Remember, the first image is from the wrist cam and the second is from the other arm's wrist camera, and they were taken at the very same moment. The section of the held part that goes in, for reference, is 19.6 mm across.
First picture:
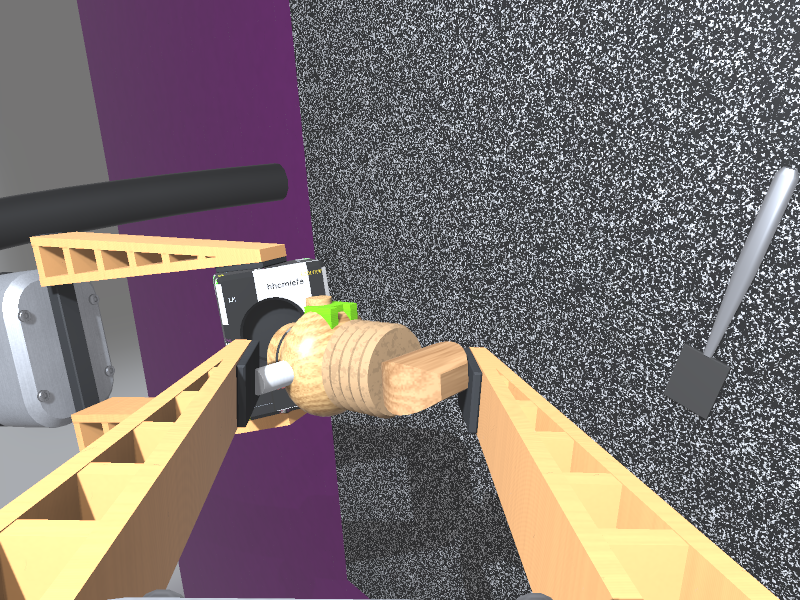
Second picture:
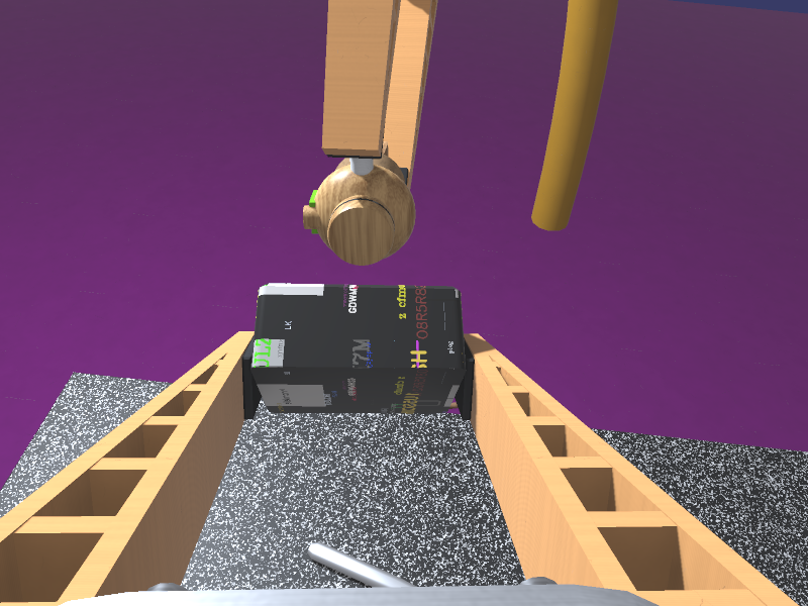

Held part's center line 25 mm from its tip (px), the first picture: (350, 363)
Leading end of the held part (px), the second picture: (360, 237)
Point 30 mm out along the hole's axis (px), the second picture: (348, 218)
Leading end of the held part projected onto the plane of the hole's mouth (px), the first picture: (280, 341)
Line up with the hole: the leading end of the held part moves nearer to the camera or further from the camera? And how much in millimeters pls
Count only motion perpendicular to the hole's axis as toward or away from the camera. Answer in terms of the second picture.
0.9 mm nearer
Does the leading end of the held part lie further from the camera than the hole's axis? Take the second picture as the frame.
Yes
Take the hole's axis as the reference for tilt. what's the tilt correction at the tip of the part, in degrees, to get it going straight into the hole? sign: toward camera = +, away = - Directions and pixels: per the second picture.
-31.8°
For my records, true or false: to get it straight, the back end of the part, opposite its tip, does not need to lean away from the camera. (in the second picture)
True
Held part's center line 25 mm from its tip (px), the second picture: (365, 203)
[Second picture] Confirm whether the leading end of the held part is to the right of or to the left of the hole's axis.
Right
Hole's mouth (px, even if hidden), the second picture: (346, 310)
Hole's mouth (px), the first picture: (275, 331)
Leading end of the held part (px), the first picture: (291, 354)
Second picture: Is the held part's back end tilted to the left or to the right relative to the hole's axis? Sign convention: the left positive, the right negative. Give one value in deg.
-4.1
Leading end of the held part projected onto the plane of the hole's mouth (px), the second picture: (359, 311)
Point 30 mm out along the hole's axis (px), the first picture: (289, 346)
